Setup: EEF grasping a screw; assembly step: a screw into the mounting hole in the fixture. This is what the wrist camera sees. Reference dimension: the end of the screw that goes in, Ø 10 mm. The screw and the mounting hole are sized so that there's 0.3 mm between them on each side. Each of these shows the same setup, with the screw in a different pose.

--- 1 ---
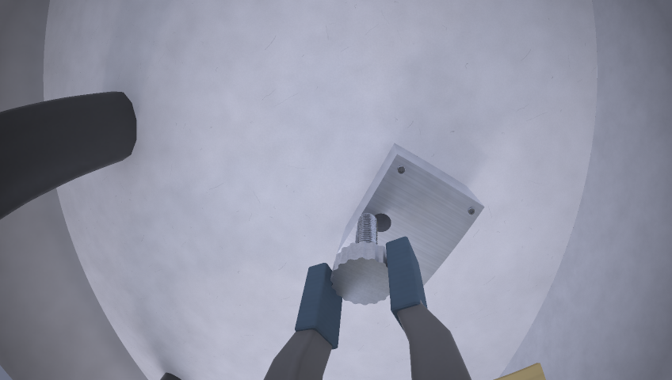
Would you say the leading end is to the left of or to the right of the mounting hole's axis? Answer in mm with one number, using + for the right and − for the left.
-7
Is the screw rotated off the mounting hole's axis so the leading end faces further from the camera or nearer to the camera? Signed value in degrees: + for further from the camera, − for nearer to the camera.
-4.9
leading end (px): (367, 221)

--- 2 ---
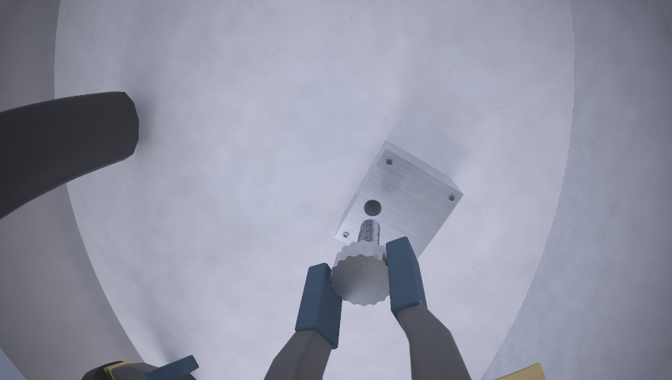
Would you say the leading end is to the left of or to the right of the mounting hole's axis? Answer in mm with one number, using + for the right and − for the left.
0
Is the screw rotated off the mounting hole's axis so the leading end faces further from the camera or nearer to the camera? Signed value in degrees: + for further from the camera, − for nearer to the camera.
0.0
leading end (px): (370, 227)

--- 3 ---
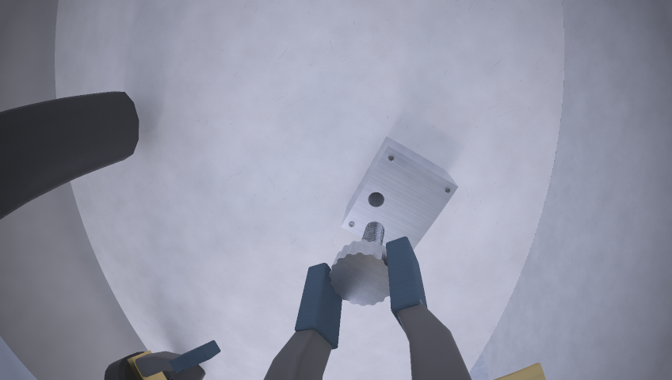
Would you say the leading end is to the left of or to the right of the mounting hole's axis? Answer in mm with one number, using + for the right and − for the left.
0
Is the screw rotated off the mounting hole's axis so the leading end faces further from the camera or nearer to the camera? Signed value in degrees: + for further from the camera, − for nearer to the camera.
4.5
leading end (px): (374, 229)

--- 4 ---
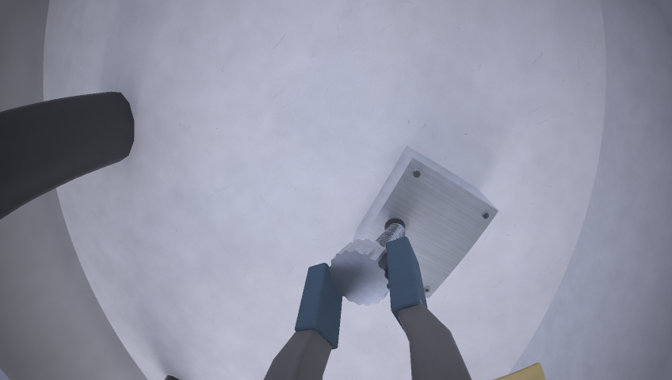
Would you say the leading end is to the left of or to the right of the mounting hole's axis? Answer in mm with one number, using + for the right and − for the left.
1
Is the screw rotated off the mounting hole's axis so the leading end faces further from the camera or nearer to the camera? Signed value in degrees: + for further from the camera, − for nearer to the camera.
4.6
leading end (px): (396, 232)

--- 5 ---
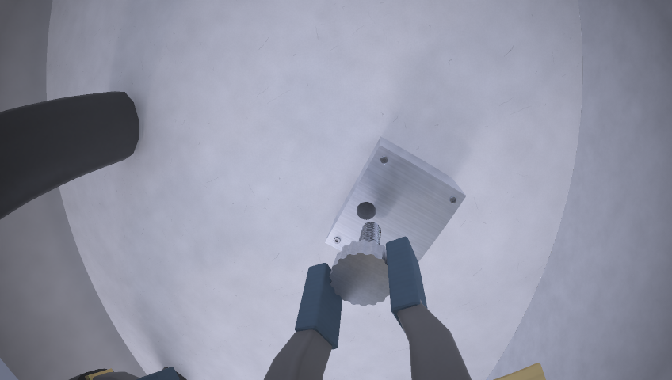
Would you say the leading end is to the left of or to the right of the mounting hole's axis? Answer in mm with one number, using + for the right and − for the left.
4
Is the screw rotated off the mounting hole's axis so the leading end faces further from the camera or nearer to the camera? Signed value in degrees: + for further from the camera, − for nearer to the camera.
2.2
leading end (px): (371, 229)

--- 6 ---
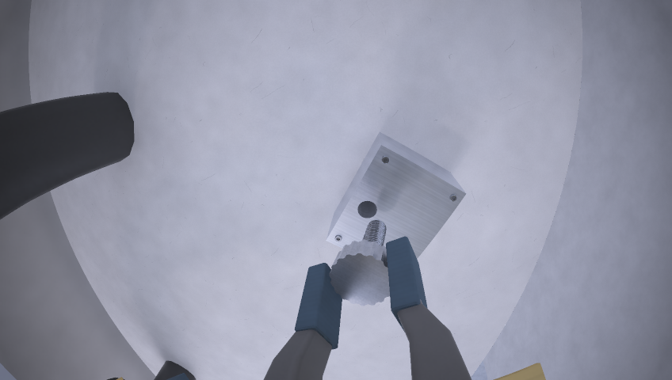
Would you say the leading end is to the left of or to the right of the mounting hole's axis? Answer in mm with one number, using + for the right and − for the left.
5
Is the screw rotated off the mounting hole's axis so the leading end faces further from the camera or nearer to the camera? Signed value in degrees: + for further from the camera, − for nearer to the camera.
5.0
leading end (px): (376, 228)

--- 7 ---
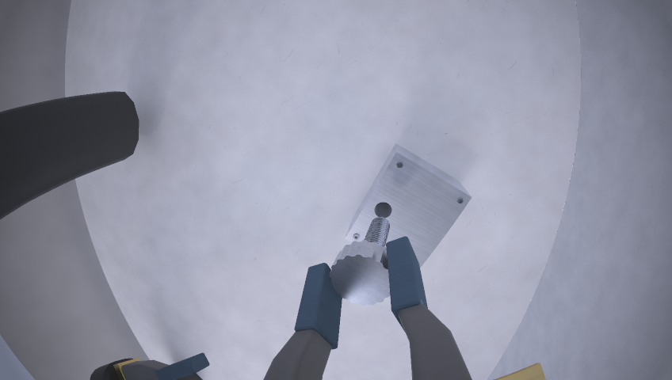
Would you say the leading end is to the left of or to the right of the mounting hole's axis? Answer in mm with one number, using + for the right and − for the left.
-1
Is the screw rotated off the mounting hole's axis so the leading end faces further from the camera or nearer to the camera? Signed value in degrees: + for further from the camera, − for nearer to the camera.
-3.1
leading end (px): (380, 225)

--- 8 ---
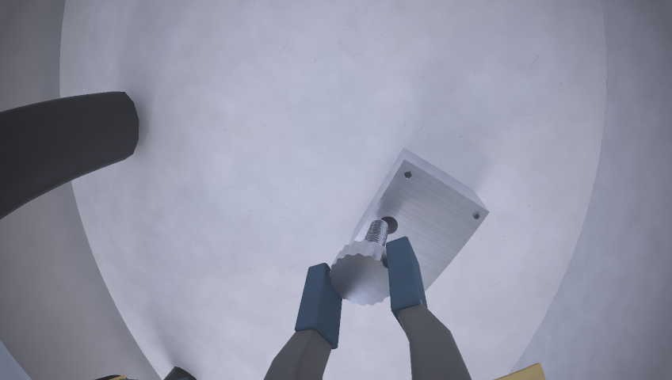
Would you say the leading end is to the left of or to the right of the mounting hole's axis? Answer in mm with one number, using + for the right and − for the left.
-4
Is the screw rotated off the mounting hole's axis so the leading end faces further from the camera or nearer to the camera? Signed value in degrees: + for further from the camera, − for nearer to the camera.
-0.3
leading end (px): (379, 227)
